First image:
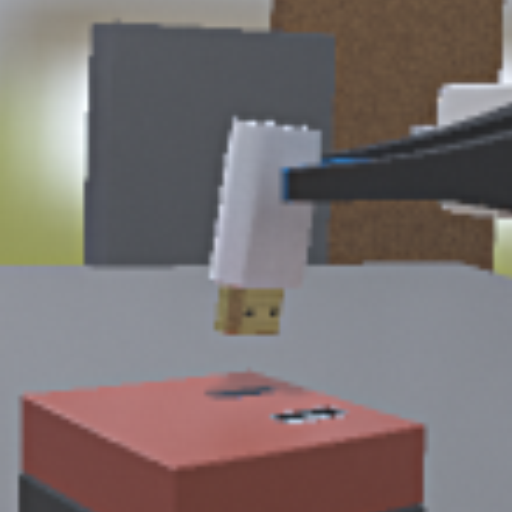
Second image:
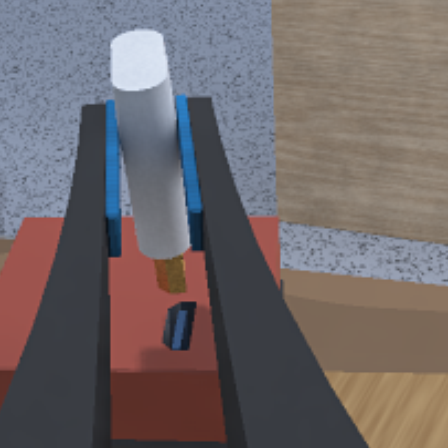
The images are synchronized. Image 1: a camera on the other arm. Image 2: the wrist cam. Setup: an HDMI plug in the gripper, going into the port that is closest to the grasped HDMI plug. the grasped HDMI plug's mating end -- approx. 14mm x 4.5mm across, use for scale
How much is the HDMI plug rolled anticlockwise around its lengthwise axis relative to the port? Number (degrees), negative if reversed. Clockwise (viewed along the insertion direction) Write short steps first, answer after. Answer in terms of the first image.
Across its bottom, its midline runs from (241,329) to (258,335)
Matched to the port, that would run from (243,329) to (257,335)
So it's rolled about 9° anticlockwise
Answer: 9
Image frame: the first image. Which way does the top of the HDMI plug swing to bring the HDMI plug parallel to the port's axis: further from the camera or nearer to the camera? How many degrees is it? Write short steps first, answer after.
If it were straight, the HDMI plug would be seen about 79° from end-on
It's seen about 80° from end-on
Its top leans 80 - 79 = 1° further from the camera, so its bottom points nearer to the camera
Answer: 1° nearer
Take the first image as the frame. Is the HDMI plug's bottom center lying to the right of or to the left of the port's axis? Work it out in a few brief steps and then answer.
Bottom at (250,332), port at (244,392)
Gap along the axis ≈ 11.4 mm
Pushed straight in, it lands at (248,393)
Its miss has a component of 4.4 px to the right
Scale that way ≈ 5.45 px/mm
Offset = 4.4 / 5.45 = 0.8 mm
Answer: right
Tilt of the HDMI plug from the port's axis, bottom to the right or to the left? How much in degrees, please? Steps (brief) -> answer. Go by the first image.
Bottom at (250,332)
30 mm back along its center line: (272,170)
If it were straight, that would be at (255,169)
The difference has a component of 17.3 px to the right
At about 5.52 px/mm, that's 17.3 / 5.52 = 3.1 mm
Its top leans asin(3.1 / 30) = 6° that way, so its bottom points to the left
Answer: 6° left
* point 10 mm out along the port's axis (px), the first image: (245,340)
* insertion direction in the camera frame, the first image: [-0.04, 1.00, -0.05]
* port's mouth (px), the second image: (178,325)
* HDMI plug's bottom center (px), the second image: (170,268)
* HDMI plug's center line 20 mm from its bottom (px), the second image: (154,165)
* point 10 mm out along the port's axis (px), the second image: (175,274)
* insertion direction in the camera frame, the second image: [0.09, 0.87, 0.48]
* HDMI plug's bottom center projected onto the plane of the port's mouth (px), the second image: (175,327)
